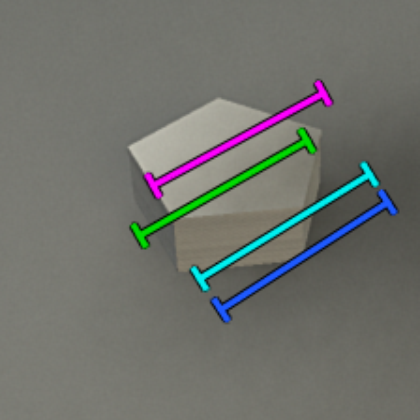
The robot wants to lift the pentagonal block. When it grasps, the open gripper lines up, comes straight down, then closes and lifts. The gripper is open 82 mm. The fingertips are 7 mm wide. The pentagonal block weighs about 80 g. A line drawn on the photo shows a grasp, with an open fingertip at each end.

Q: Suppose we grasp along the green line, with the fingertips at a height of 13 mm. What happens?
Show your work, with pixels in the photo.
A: Open fingertips: [139, 235] and [306, 140]
Way in: clear.
The fingers overlap it by 13 mm from their tips.
Width at the pads: 67 mm
Once gripped, the pads press on it about 20° from head-on.
Weight: about 80 g
Center of mass: [230, 184], 1 mm horizontally from the middle of where it's gripped
The pads can hold that.
Answer: It's held firmly, and lifts cleanly.
